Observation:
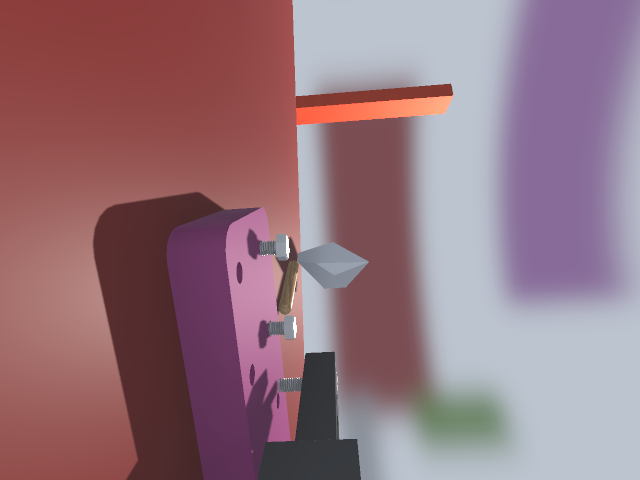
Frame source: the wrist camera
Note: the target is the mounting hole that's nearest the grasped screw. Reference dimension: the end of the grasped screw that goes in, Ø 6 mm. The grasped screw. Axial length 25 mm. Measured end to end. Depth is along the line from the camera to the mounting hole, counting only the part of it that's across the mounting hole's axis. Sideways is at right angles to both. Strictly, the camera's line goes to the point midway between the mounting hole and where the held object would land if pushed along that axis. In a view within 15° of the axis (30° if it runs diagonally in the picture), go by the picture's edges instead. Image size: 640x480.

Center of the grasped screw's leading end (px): (279, 385)
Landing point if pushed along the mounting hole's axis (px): (277, 385)
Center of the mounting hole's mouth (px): (278, 400)

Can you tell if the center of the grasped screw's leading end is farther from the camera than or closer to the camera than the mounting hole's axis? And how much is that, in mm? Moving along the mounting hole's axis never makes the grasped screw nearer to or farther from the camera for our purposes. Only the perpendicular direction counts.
Hard to tell from this view: somewhere between 9 mm closer and 1 mm farther. I'd look again from closer, or from another side.
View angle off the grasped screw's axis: 80°
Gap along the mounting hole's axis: 1 mm

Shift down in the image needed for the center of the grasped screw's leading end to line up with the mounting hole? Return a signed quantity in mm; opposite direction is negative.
6

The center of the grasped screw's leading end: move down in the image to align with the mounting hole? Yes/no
Yes
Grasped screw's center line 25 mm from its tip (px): (336, 382)
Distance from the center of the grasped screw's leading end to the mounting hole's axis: 7 mm
